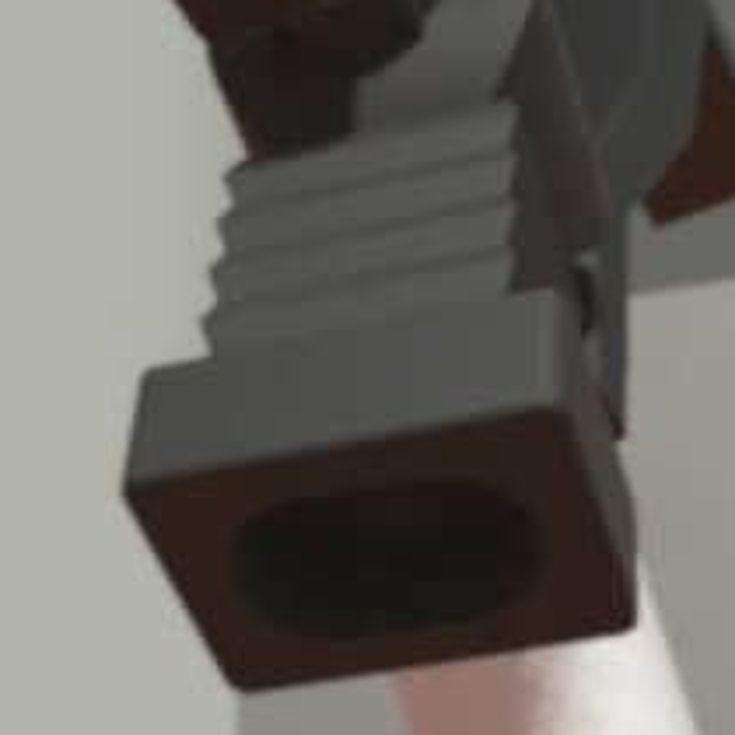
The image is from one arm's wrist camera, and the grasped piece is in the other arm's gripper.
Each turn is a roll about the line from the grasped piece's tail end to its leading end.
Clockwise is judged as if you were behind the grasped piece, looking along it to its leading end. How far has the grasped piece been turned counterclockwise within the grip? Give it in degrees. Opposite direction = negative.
11

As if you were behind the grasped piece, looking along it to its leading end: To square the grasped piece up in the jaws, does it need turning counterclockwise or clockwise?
Clockwise

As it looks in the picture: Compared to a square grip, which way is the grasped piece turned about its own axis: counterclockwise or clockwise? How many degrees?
Clockwise, 11°

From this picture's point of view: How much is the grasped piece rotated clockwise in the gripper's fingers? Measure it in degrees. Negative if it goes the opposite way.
11
